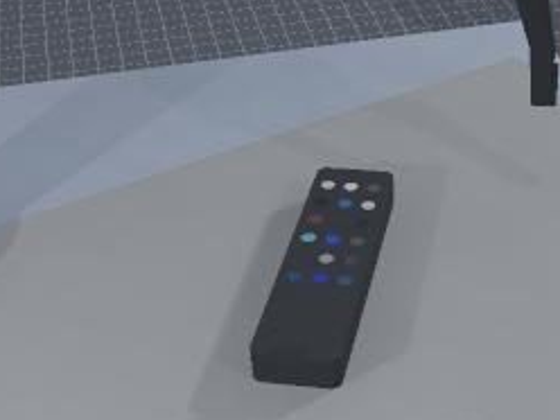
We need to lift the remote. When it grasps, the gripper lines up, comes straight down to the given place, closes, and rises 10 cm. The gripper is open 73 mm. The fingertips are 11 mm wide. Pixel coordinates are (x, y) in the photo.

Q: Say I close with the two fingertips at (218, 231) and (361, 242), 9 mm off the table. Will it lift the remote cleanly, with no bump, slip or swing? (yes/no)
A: no
